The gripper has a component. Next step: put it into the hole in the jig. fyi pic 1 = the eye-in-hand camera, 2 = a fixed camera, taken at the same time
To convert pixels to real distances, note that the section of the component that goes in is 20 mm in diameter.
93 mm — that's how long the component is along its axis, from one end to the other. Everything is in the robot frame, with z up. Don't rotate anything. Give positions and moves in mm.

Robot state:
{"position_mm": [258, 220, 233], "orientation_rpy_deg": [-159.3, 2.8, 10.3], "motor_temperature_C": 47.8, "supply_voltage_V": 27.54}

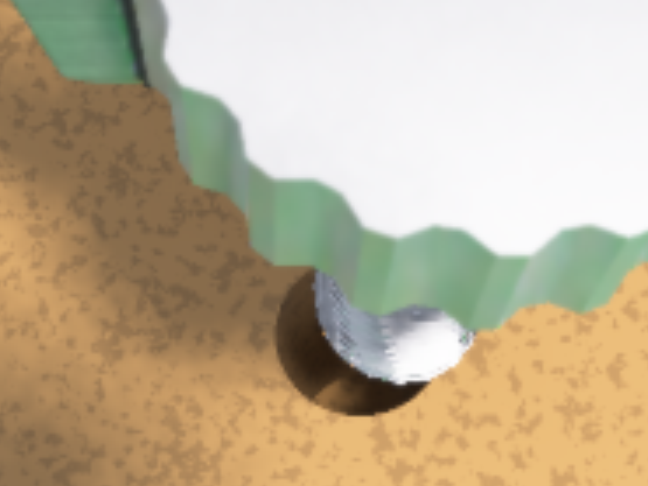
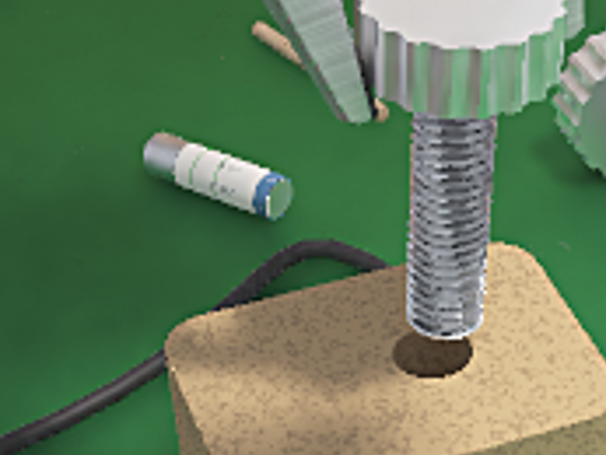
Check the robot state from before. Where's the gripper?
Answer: [258, 220, 233]
